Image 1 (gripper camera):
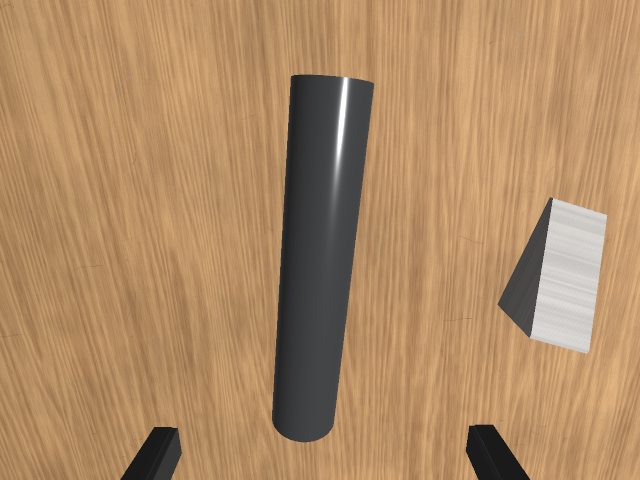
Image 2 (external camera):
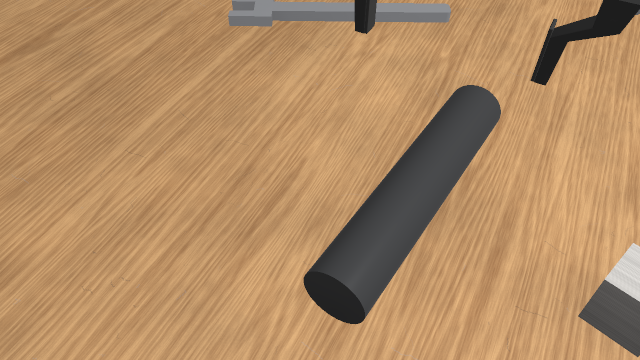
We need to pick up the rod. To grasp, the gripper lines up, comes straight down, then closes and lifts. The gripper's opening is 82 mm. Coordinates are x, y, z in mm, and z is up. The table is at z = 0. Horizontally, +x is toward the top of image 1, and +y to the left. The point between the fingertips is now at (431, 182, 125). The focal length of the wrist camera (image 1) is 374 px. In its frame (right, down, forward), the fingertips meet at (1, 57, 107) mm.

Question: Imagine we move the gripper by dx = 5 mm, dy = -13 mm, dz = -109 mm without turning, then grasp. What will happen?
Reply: It's held firmly, and lifts cleanly.
